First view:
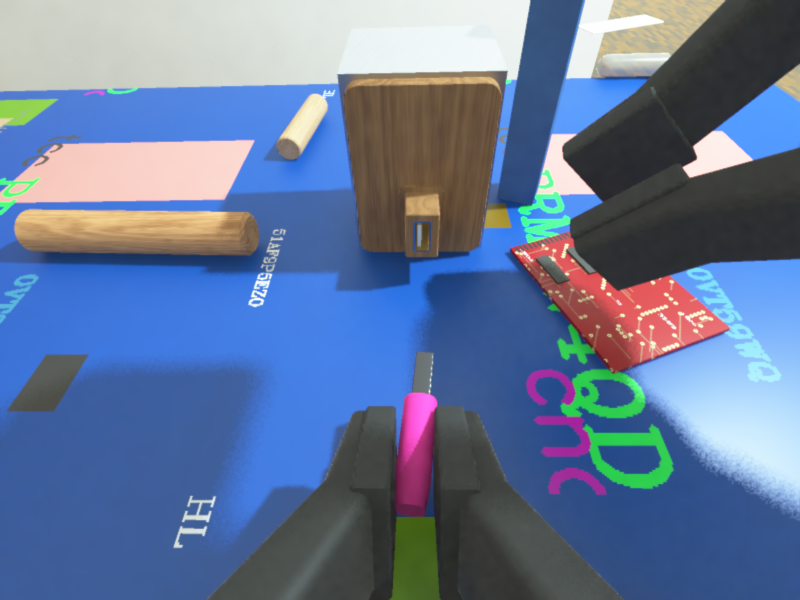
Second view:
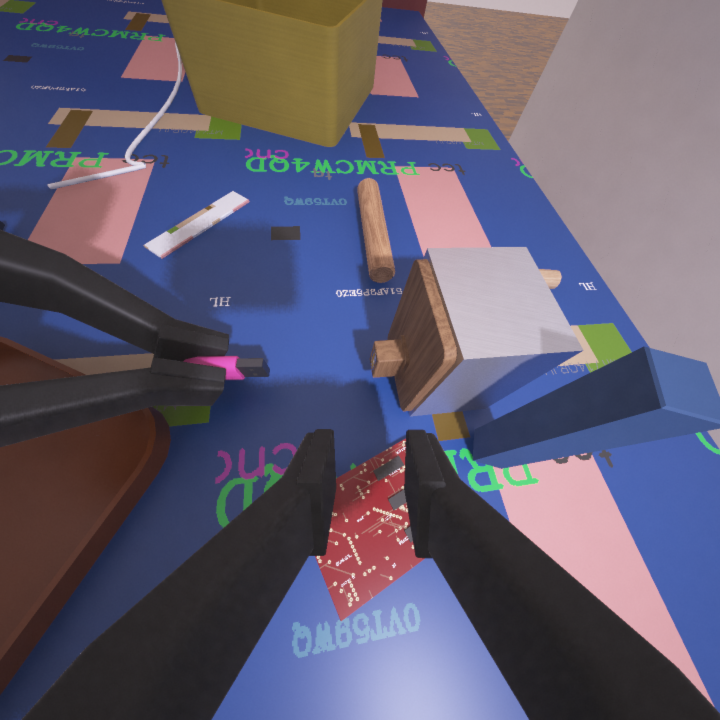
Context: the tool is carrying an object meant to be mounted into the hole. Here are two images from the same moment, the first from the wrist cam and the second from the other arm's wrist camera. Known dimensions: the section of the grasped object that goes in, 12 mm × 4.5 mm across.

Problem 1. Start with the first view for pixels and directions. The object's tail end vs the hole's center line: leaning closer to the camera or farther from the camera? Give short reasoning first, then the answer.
If it were straight, the object would be seen about 56° from end-on
It's seen about 61° from end-on
Its tail end leans 61 - 56 = 5° farther from the camera, so its leading end points closer to the camera
Answer: farther

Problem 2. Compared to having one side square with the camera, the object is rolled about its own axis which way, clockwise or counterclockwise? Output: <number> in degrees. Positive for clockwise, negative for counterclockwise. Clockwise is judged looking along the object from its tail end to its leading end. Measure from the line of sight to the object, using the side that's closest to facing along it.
-2
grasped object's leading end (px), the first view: (424, 363)
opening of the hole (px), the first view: (421, 237)
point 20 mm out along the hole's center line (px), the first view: (422, 277)
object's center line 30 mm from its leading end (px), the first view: (413, 481)
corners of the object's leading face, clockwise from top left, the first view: (416, 350), (434, 352), (432, 374), (416, 372)
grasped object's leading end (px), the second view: (266, 367)
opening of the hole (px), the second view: (373, 360)
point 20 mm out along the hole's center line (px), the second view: (333, 362)
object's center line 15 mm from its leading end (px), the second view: (234, 368)
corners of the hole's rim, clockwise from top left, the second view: (374, 349), (375, 358), (372, 369), (371, 361)
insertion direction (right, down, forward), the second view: [0.99, -0.07, 0.14]
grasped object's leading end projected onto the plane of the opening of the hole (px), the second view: (373, 360)
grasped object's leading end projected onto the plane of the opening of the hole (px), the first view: (421, 237)
